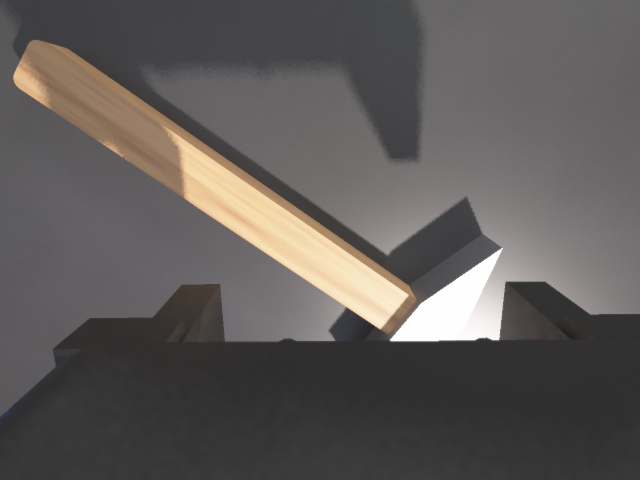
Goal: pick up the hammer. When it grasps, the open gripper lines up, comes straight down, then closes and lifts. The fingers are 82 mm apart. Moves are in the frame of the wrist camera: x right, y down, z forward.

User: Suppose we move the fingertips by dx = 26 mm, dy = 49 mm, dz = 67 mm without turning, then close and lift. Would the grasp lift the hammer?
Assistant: No.
